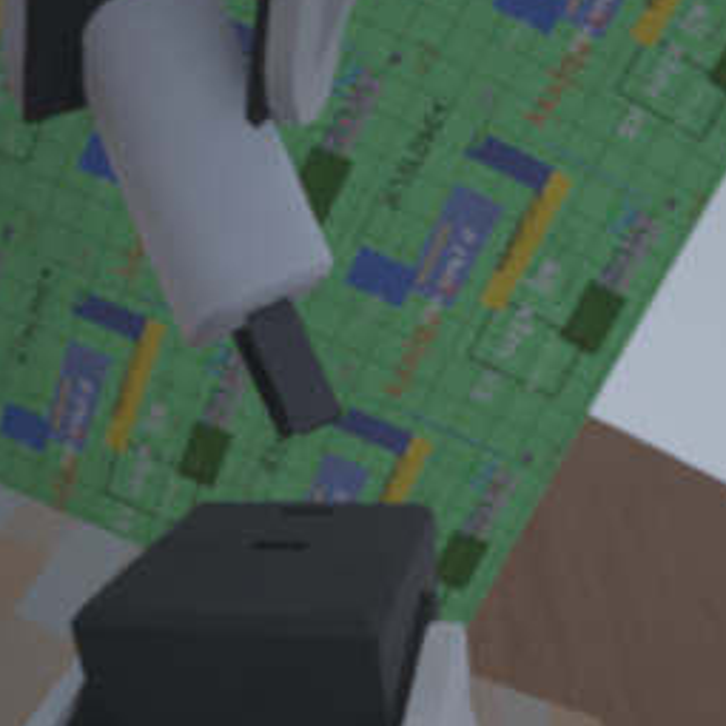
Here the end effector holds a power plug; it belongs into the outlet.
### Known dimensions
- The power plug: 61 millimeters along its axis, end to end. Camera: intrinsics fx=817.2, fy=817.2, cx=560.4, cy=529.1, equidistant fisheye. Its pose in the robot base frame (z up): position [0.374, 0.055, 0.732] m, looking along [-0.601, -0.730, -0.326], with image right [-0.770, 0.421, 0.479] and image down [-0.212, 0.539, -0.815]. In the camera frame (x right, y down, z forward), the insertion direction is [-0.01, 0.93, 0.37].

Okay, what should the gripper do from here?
Swing the power plug's rear end 21 degrees to the right and 10 degrees toward the viewer, pivoting on its tip. Twist it 34 degrees clockwise, as seen from its rear end. Shift the power plug 3 mm to the left and 4 mm toward the viewer. Then guide it straight in.
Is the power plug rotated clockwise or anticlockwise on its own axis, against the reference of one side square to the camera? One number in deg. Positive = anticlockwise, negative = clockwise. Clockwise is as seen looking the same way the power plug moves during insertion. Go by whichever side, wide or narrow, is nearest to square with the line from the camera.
+13
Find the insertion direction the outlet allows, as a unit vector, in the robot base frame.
[-0.41, 0.23, -0.88]
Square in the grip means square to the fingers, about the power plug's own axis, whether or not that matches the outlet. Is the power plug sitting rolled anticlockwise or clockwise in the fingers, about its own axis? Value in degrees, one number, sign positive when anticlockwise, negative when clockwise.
+29
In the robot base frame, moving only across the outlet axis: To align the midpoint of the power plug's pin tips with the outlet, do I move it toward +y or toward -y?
+y
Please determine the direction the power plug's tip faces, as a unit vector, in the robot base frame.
[-0.66, 0.41, -0.63]
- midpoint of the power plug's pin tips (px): (310, 428)
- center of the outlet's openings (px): (294, 527)
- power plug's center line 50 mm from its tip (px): (167, 99)
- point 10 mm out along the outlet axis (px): (287, 454)
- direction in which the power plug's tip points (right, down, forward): [0.38, 0.87, 0.30]
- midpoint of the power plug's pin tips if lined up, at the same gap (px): (285, 438)
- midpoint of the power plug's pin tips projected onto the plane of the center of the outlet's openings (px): (317, 513)
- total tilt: 23 degrees
